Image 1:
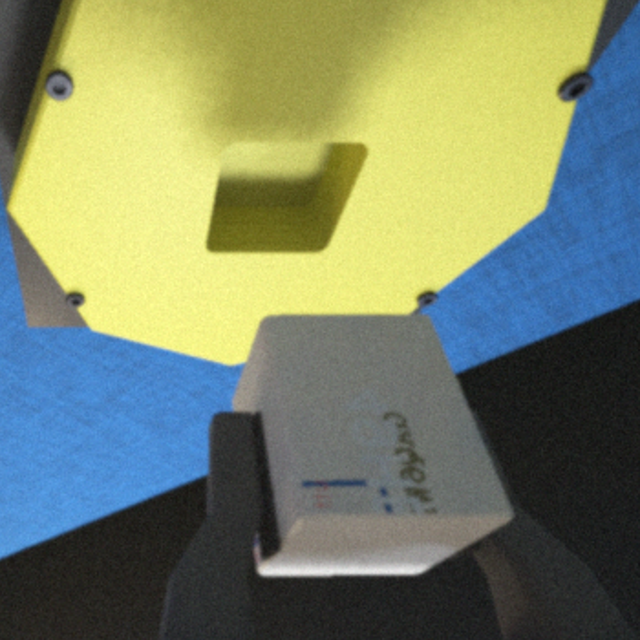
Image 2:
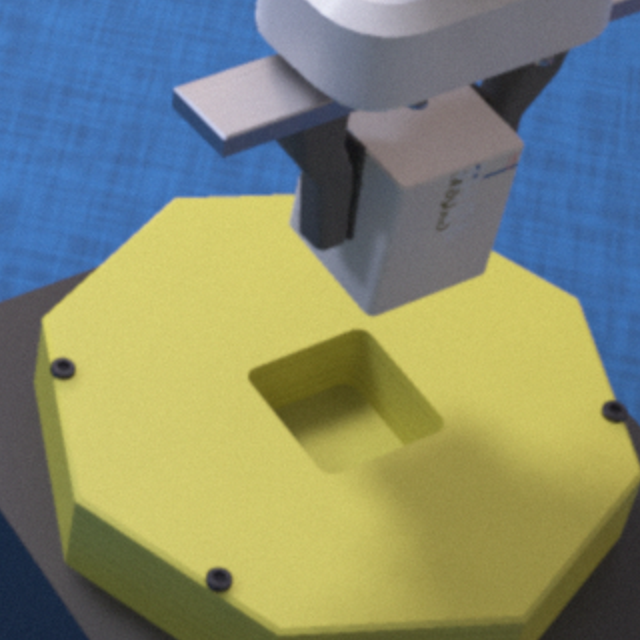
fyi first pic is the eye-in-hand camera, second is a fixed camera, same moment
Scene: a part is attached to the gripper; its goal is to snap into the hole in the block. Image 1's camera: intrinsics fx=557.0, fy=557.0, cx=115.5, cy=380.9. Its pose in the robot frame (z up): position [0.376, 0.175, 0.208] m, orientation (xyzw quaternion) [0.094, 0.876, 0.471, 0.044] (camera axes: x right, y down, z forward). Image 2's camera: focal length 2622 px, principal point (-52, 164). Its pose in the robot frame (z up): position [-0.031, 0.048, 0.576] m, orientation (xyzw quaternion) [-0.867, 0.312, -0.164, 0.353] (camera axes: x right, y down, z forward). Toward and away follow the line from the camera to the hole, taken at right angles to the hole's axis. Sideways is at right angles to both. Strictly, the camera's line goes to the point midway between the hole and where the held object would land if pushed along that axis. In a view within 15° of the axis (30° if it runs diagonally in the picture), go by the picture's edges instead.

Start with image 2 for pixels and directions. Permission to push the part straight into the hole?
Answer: Yes. It's lined up and straight, so slide it straight in.
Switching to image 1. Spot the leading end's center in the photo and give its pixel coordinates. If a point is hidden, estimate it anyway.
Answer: (320, 362)
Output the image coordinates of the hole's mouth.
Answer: (280, 203)
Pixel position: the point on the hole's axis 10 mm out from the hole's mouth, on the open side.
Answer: (286, 227)
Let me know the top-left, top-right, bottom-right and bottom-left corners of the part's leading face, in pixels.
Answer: (263, 314), (429, 313), (365, 400), (233, 401)
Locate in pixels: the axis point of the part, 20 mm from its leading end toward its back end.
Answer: (341, 441)
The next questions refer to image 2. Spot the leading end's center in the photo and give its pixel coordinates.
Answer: (386, 248)
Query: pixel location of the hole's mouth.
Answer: (345, 399)
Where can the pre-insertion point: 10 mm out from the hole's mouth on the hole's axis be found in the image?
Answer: (352, 373)
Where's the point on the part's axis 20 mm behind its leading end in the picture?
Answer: (402, 188)
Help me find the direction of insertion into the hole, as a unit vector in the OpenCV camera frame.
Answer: [-0.06, 0.71, 0.70]
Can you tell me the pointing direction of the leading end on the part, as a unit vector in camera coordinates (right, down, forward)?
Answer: [-0.07, 0.71, 0.70]
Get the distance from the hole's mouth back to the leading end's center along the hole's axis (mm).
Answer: 54.8
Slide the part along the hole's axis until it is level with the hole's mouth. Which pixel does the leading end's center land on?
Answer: (346, 399)
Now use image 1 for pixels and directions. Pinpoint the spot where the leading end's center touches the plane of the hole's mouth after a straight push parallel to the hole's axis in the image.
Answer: (278, 203)
